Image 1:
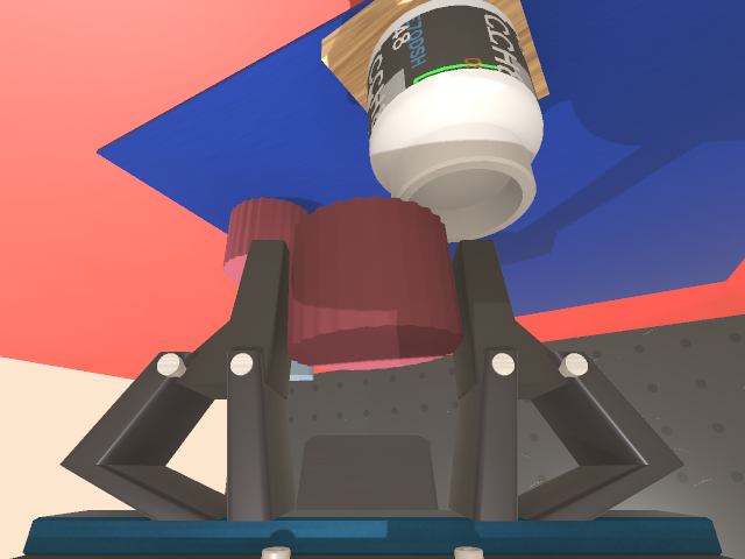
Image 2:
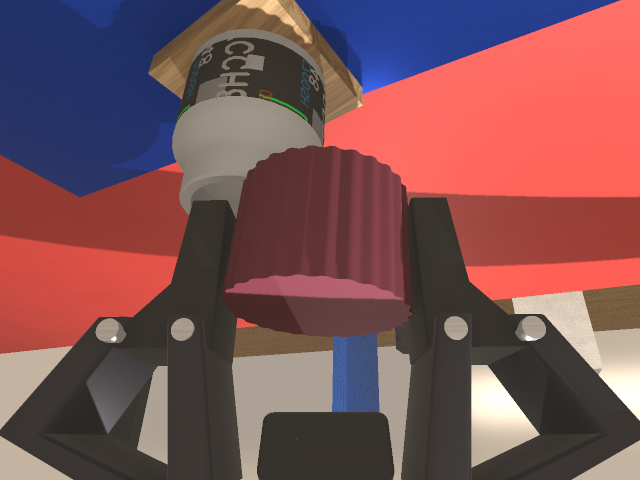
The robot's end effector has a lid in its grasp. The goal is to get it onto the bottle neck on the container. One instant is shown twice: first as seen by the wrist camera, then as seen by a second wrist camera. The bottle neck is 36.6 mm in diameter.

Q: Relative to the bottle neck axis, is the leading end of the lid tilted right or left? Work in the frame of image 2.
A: Right
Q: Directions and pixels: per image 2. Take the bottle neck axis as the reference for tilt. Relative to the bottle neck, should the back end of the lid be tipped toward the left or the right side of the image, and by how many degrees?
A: Toward the right side, 2 degrees
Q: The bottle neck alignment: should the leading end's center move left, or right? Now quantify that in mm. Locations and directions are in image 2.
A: 23 mm left
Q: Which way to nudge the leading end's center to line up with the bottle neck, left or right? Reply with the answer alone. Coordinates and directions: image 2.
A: Left
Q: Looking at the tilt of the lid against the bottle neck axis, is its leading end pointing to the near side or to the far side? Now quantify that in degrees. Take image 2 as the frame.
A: 1° to the far side
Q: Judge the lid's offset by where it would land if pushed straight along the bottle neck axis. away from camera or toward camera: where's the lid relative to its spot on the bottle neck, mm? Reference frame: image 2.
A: toward camera, 15 mm
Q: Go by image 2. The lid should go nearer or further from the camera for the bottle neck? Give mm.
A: Further, 15 mm.
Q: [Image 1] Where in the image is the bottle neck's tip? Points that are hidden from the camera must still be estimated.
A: [462, 208]
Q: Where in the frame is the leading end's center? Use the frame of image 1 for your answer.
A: [368, 243]
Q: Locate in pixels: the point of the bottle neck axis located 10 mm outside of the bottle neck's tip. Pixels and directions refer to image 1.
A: [467, 241]
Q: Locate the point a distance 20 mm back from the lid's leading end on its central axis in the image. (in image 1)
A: [373, 309]
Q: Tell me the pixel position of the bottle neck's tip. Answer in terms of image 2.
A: [242, 210]
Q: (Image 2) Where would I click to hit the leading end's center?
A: [324, 200]
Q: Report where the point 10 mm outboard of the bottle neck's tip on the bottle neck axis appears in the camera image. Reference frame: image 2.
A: [238, 240]
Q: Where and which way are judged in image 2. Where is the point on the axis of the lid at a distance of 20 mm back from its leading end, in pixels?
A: [319, 268]
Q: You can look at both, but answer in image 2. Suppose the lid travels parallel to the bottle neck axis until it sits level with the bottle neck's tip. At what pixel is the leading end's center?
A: [324, 190]
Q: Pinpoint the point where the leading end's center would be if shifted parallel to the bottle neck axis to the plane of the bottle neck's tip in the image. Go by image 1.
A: [367, 233]
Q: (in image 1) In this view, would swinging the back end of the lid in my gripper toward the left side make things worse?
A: No
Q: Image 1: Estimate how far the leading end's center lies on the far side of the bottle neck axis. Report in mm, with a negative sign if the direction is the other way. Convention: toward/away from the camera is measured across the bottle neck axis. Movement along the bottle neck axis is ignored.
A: 8
